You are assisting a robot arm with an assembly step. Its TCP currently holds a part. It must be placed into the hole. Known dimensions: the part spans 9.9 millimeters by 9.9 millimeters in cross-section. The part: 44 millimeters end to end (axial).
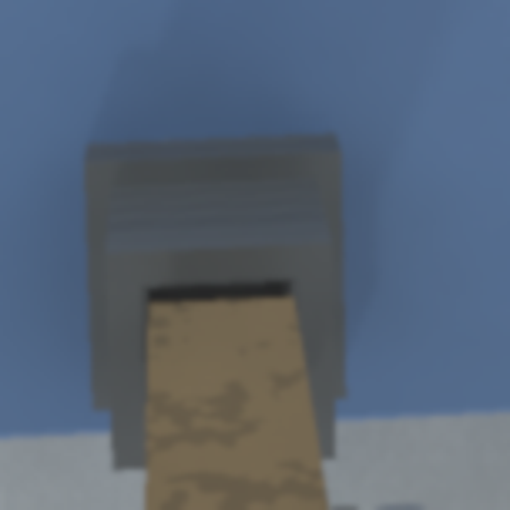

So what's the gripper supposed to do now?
It's lined up and straight, so slide it straight in.
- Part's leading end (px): (223, 368)
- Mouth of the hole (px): (221, 357)
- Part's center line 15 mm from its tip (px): (231, 480)
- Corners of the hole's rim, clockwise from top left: (147, 290), (292, 283), (295, 422), (151, 430)
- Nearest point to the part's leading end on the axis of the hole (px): (222, 369)
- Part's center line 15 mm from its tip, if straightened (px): (231, 480)
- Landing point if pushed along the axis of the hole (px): (222, 355)
